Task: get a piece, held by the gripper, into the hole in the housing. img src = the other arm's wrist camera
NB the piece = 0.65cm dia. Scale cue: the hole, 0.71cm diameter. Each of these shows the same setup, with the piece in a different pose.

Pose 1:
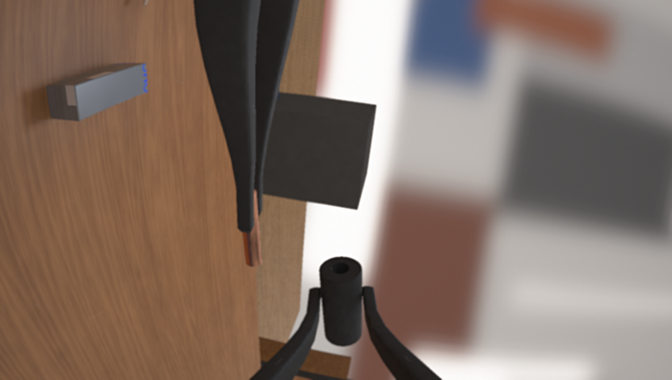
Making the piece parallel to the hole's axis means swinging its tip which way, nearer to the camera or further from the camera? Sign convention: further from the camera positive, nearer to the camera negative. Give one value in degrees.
1
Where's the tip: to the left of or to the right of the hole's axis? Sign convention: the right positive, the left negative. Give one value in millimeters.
-34
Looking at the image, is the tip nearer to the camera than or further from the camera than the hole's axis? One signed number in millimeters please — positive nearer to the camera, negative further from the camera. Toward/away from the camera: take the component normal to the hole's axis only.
-7
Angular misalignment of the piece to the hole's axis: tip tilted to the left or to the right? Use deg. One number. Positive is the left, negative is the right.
5
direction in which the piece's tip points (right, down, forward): [-0.04, 0.91, 0.42]

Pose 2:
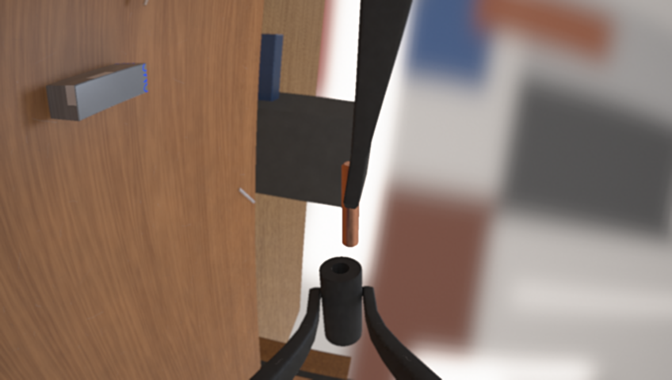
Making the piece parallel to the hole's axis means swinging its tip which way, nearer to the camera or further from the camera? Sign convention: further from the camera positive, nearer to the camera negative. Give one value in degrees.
1
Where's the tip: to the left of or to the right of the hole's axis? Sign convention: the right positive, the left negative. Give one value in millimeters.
4
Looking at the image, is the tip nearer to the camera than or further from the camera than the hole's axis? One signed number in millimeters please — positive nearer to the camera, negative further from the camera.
-2
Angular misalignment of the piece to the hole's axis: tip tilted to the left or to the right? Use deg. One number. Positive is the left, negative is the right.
2
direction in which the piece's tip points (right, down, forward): [0.01, 0.91, 0.42]

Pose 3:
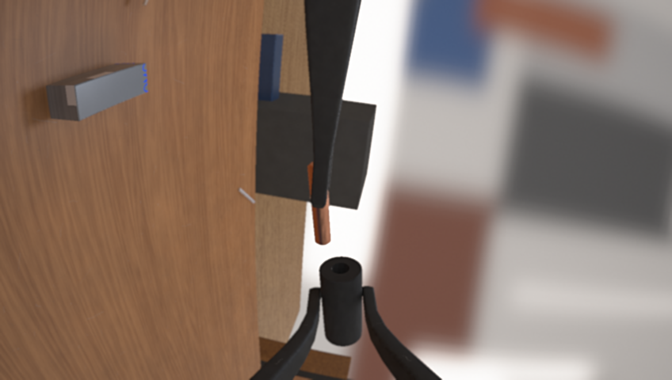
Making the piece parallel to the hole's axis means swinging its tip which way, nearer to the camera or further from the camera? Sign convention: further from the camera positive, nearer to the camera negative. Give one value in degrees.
0
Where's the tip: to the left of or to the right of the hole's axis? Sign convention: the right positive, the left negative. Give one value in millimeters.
-6
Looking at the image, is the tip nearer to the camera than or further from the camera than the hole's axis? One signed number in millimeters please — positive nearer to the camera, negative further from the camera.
-4
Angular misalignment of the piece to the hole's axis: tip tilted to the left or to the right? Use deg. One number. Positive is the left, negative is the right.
-1
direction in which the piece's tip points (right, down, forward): [0.05, 0.90, 0.44]

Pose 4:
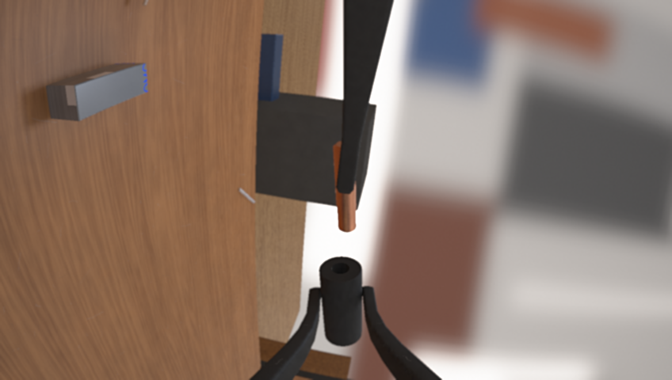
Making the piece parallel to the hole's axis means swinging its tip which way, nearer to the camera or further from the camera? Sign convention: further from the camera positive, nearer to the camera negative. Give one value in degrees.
-6
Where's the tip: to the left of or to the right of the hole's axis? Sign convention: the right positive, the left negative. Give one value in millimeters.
3
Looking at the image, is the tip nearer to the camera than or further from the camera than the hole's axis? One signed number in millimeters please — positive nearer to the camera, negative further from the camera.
3
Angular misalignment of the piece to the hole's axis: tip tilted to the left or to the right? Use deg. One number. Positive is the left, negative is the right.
0
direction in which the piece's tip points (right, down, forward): [0.05, 0.84, 0.53]

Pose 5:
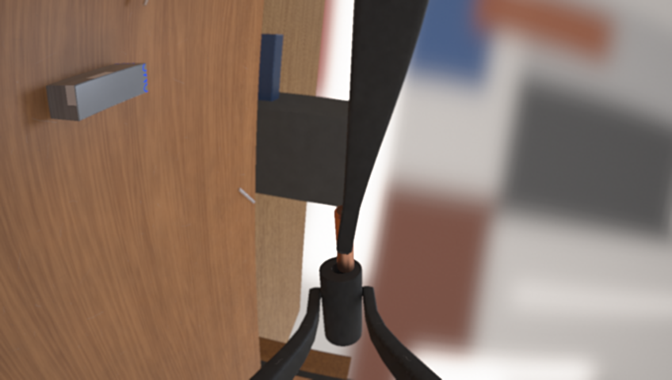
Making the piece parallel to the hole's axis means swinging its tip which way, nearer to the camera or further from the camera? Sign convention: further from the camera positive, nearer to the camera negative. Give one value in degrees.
-18
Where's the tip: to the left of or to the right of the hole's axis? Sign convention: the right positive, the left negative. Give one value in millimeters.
2
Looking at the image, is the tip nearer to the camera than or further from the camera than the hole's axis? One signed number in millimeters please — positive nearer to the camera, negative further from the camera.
0
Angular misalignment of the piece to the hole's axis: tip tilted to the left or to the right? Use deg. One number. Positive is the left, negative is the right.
0
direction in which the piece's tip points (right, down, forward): [0.04, 0.72, 0.69]

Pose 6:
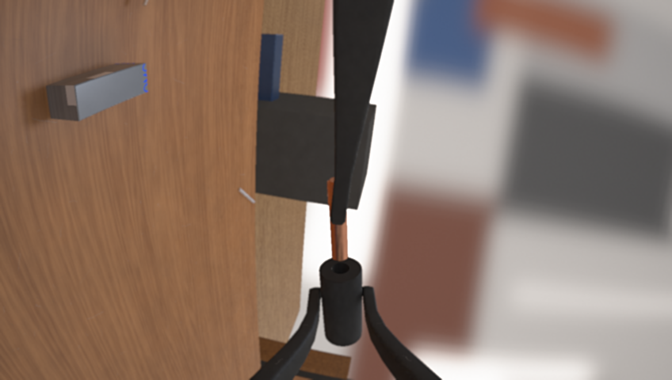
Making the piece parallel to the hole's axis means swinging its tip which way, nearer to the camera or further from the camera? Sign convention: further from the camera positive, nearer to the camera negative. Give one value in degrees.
0
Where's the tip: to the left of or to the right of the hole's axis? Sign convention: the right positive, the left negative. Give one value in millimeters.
0
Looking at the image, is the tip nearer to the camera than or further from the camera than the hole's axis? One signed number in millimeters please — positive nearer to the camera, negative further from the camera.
0
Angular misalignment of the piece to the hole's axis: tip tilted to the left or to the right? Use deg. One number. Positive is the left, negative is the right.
0
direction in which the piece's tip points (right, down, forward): [0.04, 0.90, 0.44]

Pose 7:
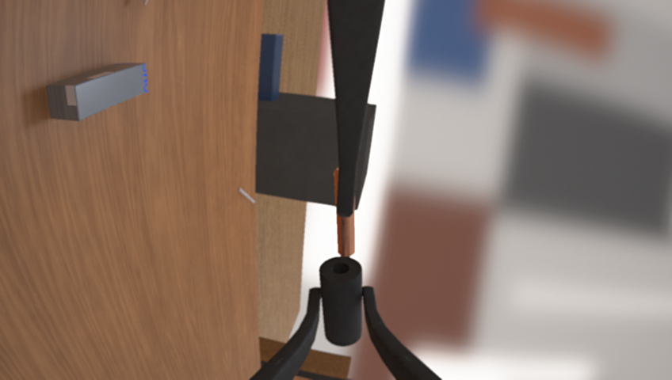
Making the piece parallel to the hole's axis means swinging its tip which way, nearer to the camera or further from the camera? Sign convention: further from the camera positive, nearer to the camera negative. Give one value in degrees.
2
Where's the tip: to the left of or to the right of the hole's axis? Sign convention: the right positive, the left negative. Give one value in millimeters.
2
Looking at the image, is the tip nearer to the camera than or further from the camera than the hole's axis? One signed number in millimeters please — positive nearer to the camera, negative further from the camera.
5
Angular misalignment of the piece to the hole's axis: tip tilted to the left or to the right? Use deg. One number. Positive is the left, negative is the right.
0
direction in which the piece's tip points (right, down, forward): [0.04, 0.91, 0.41]
